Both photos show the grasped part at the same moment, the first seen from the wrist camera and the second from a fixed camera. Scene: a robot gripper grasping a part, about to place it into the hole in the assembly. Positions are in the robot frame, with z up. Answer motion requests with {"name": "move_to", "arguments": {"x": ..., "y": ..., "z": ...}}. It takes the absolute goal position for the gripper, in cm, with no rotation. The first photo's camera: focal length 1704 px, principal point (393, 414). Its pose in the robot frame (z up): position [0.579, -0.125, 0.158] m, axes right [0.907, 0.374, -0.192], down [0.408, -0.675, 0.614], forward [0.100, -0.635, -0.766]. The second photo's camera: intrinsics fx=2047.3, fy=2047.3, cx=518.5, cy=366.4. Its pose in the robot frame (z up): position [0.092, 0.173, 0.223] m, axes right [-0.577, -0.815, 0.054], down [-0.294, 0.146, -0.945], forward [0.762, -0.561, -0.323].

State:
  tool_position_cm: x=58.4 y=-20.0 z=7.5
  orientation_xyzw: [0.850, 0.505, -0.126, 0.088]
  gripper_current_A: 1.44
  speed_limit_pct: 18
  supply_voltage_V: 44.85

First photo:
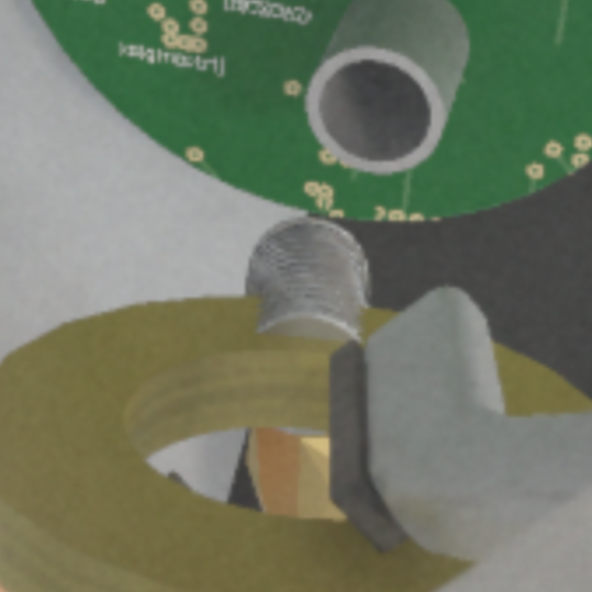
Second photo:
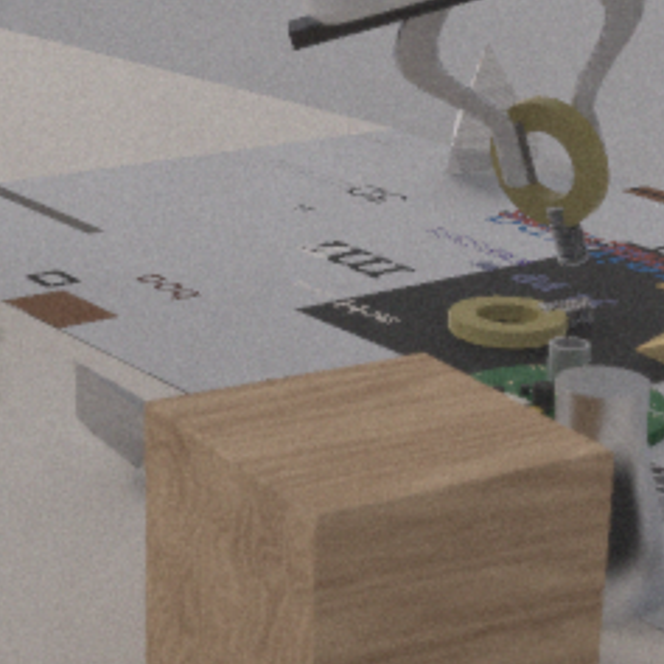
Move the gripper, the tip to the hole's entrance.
{"name": "move_to", "arguments": {"x": 58.4, "y": -20.0, "z": 4.8}}
